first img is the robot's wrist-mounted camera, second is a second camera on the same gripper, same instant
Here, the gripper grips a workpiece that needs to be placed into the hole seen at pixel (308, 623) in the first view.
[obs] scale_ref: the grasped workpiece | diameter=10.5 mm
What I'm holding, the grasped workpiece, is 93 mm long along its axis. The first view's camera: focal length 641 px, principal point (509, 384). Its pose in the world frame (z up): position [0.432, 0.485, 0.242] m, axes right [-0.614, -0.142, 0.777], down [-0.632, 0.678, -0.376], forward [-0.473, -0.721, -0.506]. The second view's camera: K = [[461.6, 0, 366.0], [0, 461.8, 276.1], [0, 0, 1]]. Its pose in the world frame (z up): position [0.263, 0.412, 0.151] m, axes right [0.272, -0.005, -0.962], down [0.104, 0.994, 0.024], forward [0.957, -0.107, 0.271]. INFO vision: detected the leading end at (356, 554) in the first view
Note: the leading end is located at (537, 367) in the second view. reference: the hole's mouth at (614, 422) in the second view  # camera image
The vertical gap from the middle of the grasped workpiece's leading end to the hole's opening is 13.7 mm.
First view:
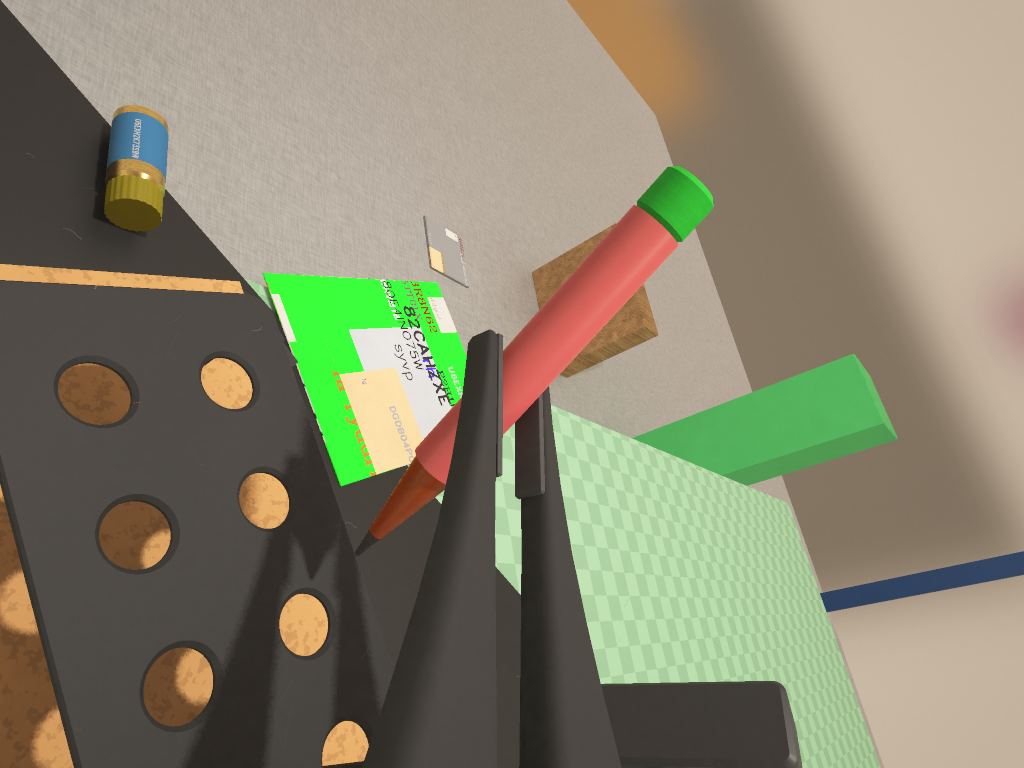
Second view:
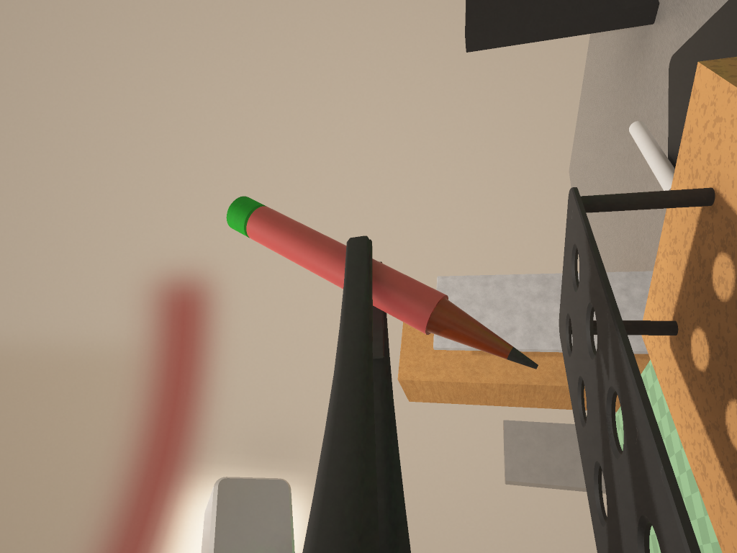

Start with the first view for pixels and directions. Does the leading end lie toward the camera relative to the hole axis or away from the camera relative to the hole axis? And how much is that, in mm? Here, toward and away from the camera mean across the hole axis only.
4 mm away

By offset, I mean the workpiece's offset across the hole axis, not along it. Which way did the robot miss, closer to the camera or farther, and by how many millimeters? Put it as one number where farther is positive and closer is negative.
+4 mm

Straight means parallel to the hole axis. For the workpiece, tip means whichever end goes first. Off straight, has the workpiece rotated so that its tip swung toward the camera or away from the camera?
Toward the camera

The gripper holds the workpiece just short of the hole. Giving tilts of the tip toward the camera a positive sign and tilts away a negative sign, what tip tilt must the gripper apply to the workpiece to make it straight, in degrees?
-13°

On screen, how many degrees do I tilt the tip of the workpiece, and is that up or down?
25°, up

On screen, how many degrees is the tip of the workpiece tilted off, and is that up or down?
25°, down
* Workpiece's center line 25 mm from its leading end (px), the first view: (438, 464)
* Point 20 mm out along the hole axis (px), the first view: (375, 602)
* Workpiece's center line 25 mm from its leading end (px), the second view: (435, 314)
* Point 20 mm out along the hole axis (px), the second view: (508, 416)
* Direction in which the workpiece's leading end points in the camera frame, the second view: [0.81, 0.42, -0.42]
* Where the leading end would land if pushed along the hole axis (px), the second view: (607, 369)
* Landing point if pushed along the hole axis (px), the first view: (313, 570)
